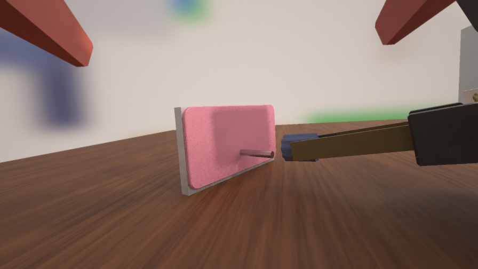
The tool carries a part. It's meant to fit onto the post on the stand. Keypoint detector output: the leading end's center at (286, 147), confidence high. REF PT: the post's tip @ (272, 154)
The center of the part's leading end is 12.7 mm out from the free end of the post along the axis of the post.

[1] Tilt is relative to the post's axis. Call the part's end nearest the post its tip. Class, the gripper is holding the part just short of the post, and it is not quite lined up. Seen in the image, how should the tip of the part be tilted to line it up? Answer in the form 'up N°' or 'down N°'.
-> up 4°
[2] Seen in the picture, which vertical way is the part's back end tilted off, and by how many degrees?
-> Up, 4°
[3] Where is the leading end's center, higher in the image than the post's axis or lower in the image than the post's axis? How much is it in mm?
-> Higher, 6.4 mm
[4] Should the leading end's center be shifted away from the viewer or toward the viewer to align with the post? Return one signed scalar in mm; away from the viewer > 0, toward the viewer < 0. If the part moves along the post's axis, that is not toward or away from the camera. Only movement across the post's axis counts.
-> 1.7
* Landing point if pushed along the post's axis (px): (271, 146)
